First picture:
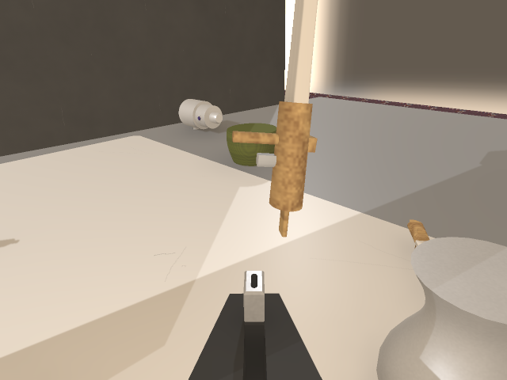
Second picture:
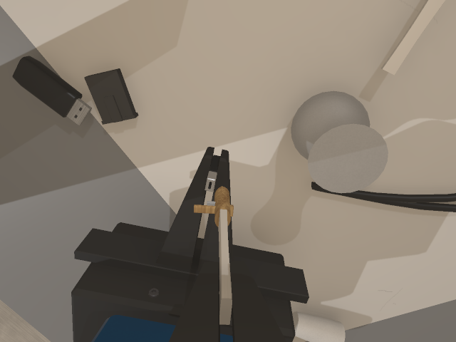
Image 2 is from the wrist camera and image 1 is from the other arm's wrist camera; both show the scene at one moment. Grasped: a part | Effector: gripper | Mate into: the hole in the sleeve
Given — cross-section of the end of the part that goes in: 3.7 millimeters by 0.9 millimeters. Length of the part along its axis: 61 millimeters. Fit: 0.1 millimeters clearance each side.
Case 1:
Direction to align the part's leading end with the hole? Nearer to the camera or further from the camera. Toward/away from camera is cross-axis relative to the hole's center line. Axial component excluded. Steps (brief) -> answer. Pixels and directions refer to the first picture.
The first picture: tip at (282, 233), hole at (254, 280)
The second picture: tip at (221, 190), hole at (210, 185)
Let g be the gap along the axis, d the offset away from the first picture's camera, and s the offset to the right in the first picture
s ≈ 5.0 mm
In the first picture it looks 8.2 mm out along the axis: 0.77 g + 0.63 d - 0.03 s = 8.2
In the second picture it looks 0.7 mm out along the axis: 0.53 g - 0.85 d + 0.01 s = 0.7
Solving: g = 7.6 mm, d = 4.0 mm
Final answer: Nearer
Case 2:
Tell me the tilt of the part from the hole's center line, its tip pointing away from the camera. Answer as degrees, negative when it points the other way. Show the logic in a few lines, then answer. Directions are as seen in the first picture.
If it were straight, the part would be seen about 59° from end-on
It's seen about 68° from end-on
Its tail end leans 68 - 59 = 9° further from the camera, so its tip points nearer to the camera
Final answer: -9
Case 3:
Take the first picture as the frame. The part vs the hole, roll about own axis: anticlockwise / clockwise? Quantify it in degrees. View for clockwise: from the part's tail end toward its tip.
Anticlockwise, 7°
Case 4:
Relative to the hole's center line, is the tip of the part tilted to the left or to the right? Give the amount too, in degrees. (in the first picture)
Left, 4°
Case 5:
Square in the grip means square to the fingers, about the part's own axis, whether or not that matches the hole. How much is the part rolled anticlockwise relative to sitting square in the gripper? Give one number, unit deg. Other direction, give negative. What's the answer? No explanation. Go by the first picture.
-6
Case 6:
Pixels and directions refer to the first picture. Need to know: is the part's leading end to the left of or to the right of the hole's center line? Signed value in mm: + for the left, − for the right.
-5.0
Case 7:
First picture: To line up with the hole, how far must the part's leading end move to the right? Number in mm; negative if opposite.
-5.0
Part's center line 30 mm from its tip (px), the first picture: (300, 56)
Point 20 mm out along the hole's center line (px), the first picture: (253, 177)
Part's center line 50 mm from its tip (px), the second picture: (224, 274)
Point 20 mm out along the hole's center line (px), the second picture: (203, 213)
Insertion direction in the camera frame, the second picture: [0.07, -0.48, 0.88]
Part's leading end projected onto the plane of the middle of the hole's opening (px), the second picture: (223, 180)
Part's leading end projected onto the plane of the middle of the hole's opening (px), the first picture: (281, 267)
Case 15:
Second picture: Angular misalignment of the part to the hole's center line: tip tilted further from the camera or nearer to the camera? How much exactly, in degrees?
Further, 9°
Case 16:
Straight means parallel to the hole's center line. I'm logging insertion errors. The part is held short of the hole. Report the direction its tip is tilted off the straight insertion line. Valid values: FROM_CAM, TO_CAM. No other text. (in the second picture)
FROM_CAM
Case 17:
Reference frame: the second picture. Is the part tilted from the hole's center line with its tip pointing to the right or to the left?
Left
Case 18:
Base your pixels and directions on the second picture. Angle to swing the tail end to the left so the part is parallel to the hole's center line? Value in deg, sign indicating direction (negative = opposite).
4
